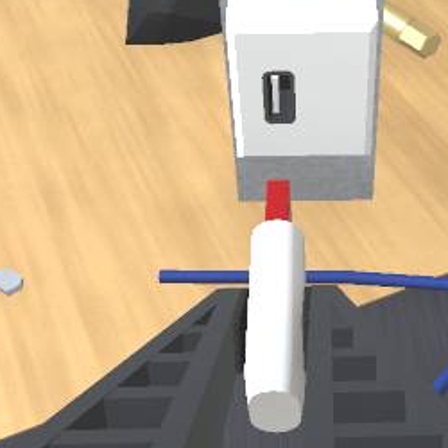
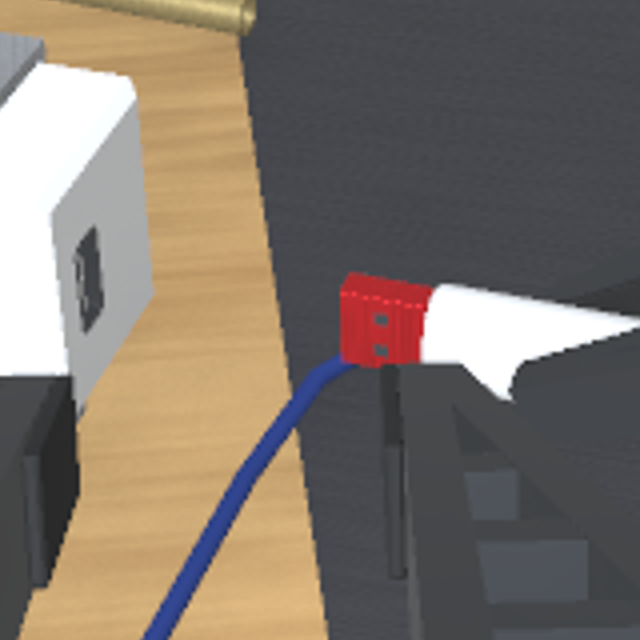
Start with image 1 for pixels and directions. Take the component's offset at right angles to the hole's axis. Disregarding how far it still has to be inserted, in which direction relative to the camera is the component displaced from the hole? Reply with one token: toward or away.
toward
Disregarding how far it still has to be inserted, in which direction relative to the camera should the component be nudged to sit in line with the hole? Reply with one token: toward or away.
away
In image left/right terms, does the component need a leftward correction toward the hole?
Yes
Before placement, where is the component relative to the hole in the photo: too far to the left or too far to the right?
It's too far to the right.
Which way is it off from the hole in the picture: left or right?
Right
